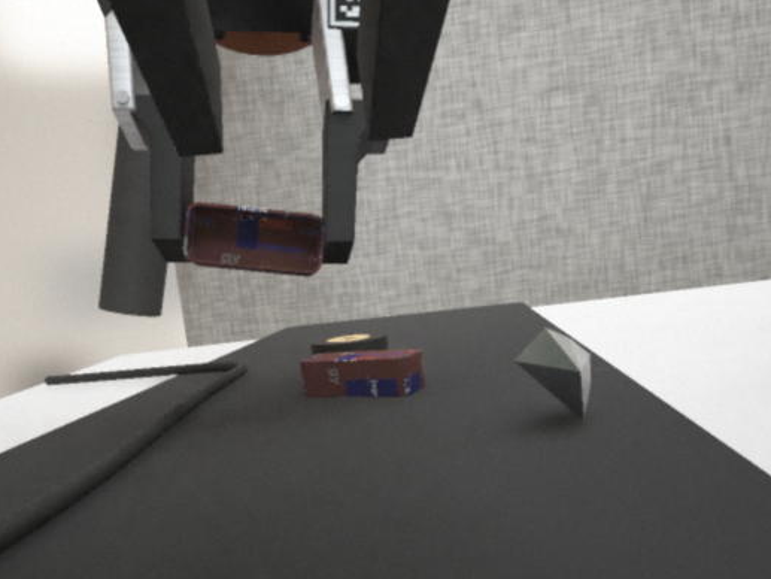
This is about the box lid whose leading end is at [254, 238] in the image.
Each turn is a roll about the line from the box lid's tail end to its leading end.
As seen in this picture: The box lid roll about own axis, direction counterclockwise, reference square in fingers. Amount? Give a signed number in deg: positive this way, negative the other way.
-5
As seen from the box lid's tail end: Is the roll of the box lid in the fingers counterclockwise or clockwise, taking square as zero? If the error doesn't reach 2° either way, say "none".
counterclockwise
